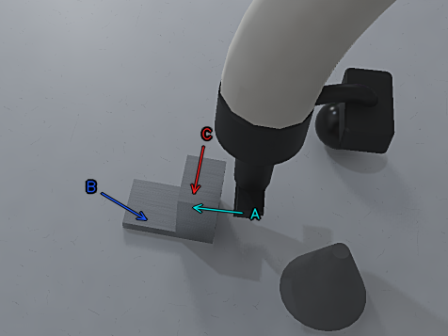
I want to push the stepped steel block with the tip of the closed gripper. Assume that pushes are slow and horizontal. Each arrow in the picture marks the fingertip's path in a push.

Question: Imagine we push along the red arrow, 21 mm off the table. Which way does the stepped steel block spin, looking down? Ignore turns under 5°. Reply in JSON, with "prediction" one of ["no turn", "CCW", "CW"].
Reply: {"prediction": "no turn"}
